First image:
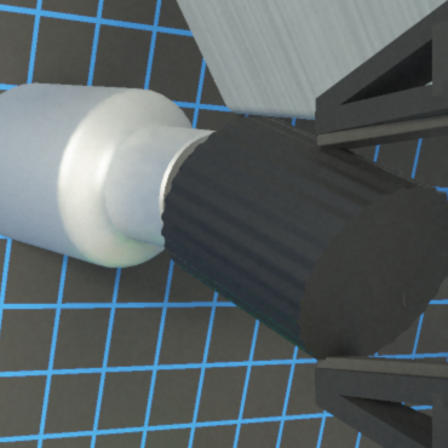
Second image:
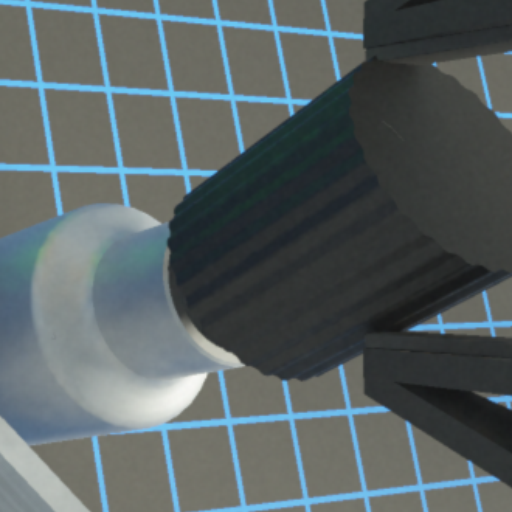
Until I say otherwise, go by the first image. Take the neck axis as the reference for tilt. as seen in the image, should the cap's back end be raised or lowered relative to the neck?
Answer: it should be raised.
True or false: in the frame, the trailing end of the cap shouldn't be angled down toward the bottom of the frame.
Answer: True
